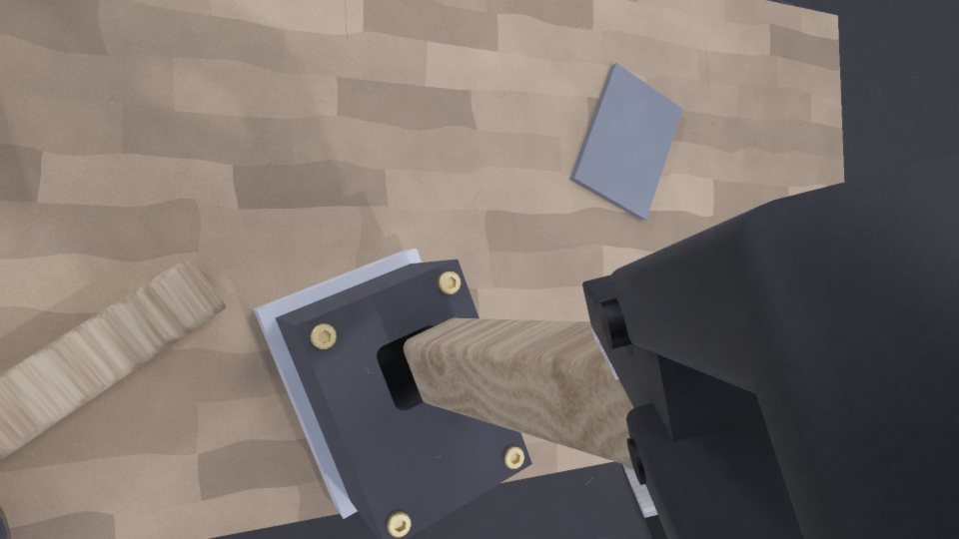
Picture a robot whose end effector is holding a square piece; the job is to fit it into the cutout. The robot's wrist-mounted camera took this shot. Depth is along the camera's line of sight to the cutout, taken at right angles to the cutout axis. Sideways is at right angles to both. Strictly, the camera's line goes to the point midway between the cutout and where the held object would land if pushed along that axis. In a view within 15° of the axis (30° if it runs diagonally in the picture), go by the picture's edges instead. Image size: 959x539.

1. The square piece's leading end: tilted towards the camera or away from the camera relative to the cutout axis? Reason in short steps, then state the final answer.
Leading end at [441, 360]
50 mm back along its center line: [544, 376]
If it were straight, that would be at [527, 385]
The difference has a component of 13.6 px away from the camera
At about 4.07 px/mm, that's 13.6 / 4.07 = 3.3 mm
Its rear end leans asin(3.3 / 50) = 4° that way, so its leading end points towards the camera
Final answer: towards

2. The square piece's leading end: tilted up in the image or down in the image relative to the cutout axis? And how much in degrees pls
down, 3 deg

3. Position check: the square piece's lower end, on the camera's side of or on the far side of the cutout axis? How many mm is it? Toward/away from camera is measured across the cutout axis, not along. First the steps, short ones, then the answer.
Leading end at [441, 360], cutout at [417, 367]
Gap along the axis ≈ 6.1 mm
Pushed straight in, it lands at [433, 357]
Its miss has a component of 12.3 px away from the camera
Scale that way ≈ 3.22 px/mm
Offset = 12.3 / 3.22 = 3.8 mm
Final answer: far side, 3.8 mm

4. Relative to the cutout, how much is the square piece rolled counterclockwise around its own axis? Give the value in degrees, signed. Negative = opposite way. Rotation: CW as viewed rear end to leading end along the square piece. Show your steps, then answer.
Across its leading end, its midline runs from [430, 331] to [452, 388]
Matched to the cutout, that would run from [430, 331] to [452, 388]
So it's rolled about 0°
Final answer: 0
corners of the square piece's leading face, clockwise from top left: [403, 344], [456, 318], [477, 375], [425, 403]
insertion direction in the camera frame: [-0.42, 0.02, 0.91]
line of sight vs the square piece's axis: 26 deg
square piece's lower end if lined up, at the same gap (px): [424, 370]
